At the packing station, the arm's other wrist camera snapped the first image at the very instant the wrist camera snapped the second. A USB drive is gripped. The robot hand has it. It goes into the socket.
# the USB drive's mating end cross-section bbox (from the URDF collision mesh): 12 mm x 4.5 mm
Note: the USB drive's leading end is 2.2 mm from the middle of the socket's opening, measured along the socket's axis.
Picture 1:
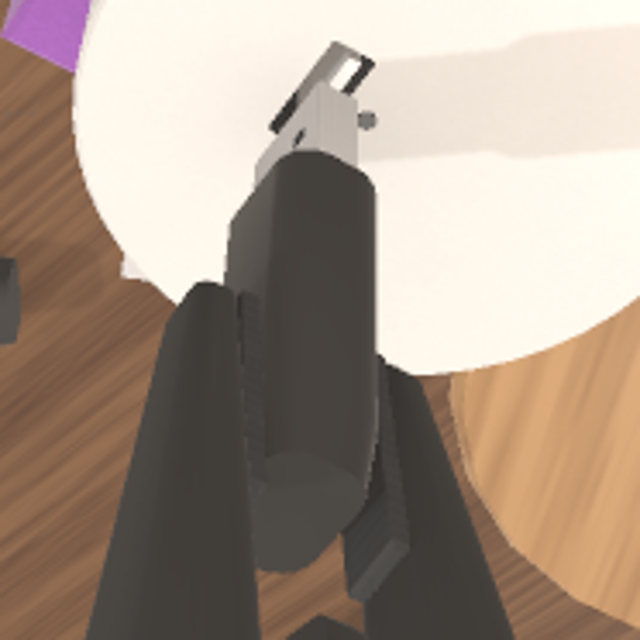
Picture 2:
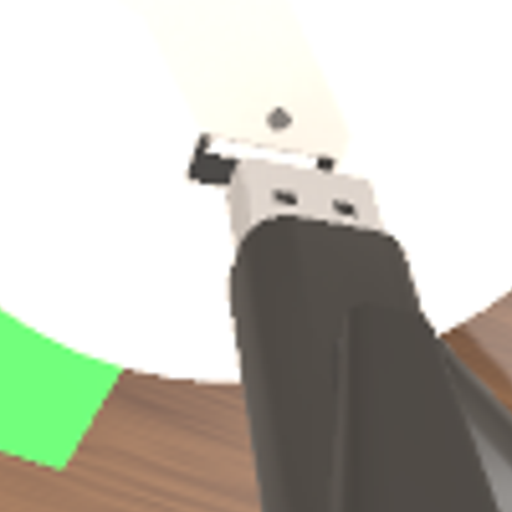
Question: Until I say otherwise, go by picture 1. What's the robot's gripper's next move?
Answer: Move the USB drive 1.4 mm right and 2.7 mm closer to the camera. Then push it straight in.
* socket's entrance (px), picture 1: [321, 95]
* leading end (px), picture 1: [306, 131]
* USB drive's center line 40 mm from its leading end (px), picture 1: [290, 438]
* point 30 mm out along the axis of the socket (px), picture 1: [319, 306]
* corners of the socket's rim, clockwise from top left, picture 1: [334, 39], [377, 62], [308, 150], [266, 128]
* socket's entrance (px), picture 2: [261, 169]
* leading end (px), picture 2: [298, 187]
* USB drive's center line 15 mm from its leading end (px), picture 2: [321, 292]
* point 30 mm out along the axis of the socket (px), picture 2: [305, 388]
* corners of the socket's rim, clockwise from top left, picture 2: [200, 132], [337, 158], [320, 205], [184, 180]
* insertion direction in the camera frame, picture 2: [-0.20, -0.44, 0.88]
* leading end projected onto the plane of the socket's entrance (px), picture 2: [295, 173]
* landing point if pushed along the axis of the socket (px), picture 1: [306, 118]
